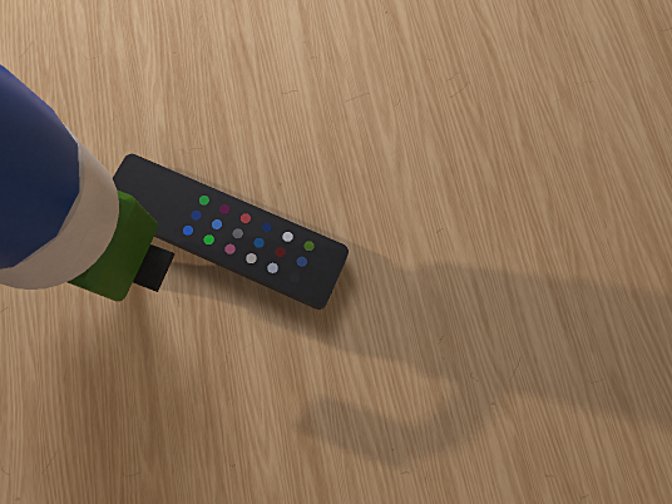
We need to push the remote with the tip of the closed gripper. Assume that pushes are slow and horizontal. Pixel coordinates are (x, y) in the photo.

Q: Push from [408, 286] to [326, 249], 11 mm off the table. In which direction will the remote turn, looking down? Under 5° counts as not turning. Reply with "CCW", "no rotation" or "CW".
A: no rotation
